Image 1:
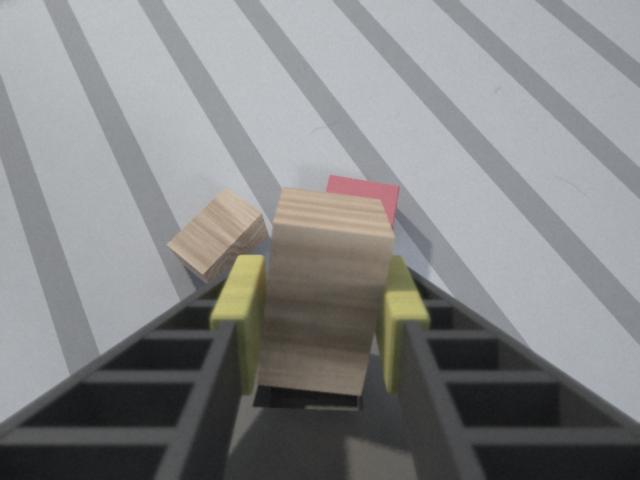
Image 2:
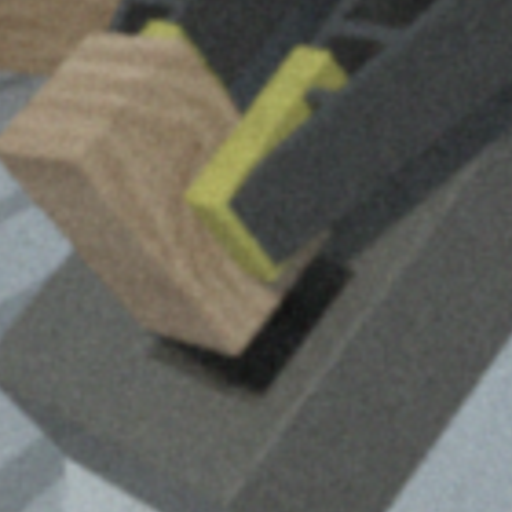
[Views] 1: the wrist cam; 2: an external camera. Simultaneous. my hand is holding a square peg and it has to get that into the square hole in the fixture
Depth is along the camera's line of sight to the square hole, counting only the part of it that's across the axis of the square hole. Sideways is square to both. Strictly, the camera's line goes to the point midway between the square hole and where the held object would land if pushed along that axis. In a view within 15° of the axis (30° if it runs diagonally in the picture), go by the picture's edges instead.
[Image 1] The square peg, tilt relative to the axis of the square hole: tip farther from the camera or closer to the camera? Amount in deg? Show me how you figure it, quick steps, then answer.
If it were straight, the square peg would be seen about 55° from end-on
It's seen about 52° from end-on
Its tail end leans 55 - 52 = 3° closer to the camera, so its tip points farther from the camera
Final answer: 3 degrees farther
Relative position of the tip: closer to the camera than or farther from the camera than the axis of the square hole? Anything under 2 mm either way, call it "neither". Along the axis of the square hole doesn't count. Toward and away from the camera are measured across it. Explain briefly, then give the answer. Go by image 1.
Image 1: tip at (310, 356), square hole at (311, 373)
Image 2: tip at (235, 280), square hole at (249, 314)
Let g be the gap along the axis, d the offset away from image 1's camera, and s the offset to the right in image 1
s ≈ -0.1 mm
In image 1 it looks 3.8 mm out along the axis: 0.79 g + 0.61 d = 3.8
In image 2 it looks 1.4 mm across the axis (right is positive): -0.92 d - 0.39 s = 1.4
Solving: g = 6.0 mm, d = -1.5 mm
Final answer: neither
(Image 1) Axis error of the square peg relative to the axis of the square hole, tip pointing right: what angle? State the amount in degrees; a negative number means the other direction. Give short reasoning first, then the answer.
Tip at (310, 356)
30 mm back along its center line: (328, 239)
If it were straight, that would be at (309, 235)
The difference has a component of 19.1 px right
At about 4.82 px/mm, that's 19.1 / 4.82 = 4.0 mm
Its tail end leans asin(4.0 / 30) = 8° that way, so its tip points left
Final answer: -8
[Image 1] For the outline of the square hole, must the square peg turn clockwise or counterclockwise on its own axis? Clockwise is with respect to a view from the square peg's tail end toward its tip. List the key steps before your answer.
Across its tip, its midline runs from (263, 351) to (356, 361)
Matched to the square hole, that would run from (263, 350) to (357, 363)
So it's rolled about 3° counterclockwise
Final answer: Clockwise
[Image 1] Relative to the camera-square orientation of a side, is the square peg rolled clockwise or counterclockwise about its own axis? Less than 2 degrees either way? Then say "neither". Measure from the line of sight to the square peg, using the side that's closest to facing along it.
Counterclockwise
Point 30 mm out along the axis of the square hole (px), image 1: (310, 258)
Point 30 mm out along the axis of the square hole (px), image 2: (138, 179)
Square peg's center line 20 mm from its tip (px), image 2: (153, 182)
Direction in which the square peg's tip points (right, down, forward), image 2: [0.57, 0.70, 0.42]
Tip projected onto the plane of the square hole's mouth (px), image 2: (255, 305)
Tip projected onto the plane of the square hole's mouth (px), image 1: (310, 377)
